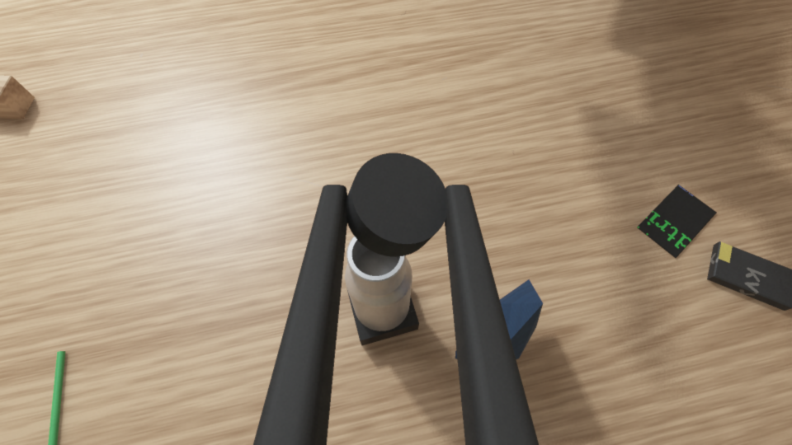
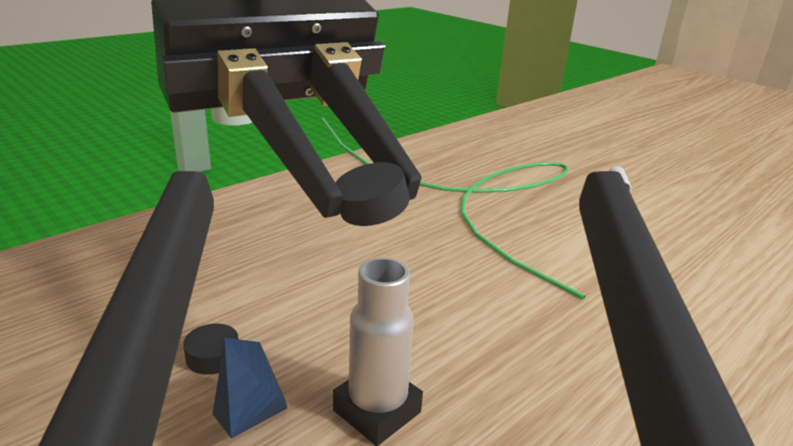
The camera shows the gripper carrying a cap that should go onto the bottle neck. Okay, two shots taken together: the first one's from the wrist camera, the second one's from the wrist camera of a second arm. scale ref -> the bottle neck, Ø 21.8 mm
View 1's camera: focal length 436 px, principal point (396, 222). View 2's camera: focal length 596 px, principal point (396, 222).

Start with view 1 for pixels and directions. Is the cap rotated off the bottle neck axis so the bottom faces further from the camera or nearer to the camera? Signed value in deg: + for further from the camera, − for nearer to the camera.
4.4

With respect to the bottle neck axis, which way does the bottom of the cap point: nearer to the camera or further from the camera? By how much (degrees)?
Further, 4.4°

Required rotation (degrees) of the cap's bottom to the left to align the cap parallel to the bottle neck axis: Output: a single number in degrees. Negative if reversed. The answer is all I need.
-15.5

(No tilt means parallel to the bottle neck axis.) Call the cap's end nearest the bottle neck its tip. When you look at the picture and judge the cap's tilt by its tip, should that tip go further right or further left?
The tip should go further right.
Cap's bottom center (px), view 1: (390, 212)
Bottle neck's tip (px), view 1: (376, 252)
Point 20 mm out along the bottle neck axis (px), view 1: (373, 229)
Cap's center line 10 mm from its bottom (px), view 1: (400, 198)
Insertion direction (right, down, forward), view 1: [0.00, 0.44, 0.90]
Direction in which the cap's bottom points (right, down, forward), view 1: [-0.27, 0.37, 0.89]
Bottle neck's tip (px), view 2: (384, 270)
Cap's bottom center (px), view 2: (375, 205)
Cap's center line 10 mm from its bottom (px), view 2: (368, 184)
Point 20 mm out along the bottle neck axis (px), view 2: (386, 229)
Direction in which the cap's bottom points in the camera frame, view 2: [0.21, 0.81, 0.54]
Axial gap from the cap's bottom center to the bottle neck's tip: 31.8 mm
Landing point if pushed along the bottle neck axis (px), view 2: (372, 273)
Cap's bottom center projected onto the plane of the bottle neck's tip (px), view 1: (391, 252)
